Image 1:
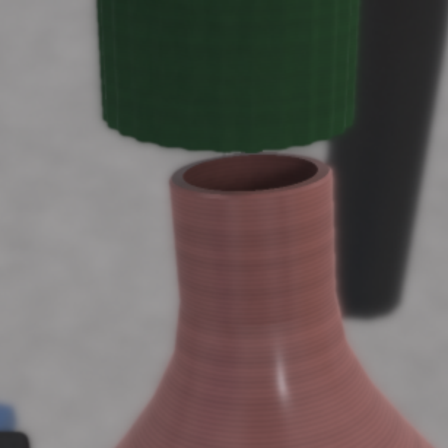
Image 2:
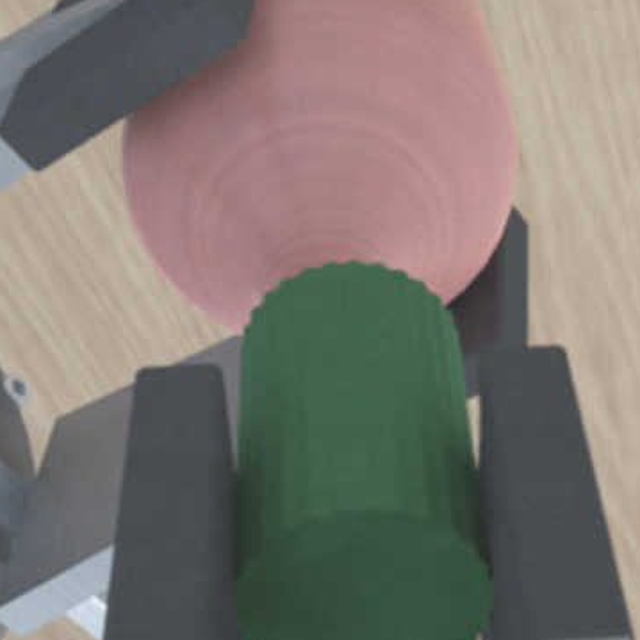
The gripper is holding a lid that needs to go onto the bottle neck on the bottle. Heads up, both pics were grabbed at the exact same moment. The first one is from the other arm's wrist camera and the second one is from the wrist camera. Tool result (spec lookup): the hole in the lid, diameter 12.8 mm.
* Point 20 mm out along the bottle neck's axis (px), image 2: (335, 508)
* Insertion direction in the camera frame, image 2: [-0.05, -0.54, 0.84]
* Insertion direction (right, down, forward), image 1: [0.05, 0.89, 0.45]
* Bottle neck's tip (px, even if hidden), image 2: (328, 359)
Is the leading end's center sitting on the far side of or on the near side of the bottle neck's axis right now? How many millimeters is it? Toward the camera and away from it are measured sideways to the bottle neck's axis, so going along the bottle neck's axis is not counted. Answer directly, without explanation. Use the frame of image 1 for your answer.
Far side, 3 mm
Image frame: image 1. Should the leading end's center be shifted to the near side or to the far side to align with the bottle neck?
Near side
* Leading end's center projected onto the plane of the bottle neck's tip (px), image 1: (231, 161)
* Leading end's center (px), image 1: (228, 115)
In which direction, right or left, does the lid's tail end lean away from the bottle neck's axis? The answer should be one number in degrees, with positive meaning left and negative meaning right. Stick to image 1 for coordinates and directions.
-4
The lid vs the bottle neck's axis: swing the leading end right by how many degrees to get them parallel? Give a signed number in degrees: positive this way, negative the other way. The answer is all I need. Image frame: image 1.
4
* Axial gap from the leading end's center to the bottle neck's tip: 3 mm
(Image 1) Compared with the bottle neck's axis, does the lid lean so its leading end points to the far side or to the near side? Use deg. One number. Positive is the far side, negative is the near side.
3
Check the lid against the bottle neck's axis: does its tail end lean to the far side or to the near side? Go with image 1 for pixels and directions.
Near side
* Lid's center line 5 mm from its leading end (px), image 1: (228, 42)
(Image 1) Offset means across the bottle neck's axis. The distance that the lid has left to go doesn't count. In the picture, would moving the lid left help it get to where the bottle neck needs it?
No
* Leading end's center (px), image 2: (349, 350)
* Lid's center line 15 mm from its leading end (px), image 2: (356, 474)
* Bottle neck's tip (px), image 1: (250, 172)
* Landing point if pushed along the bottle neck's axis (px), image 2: (348, 328)
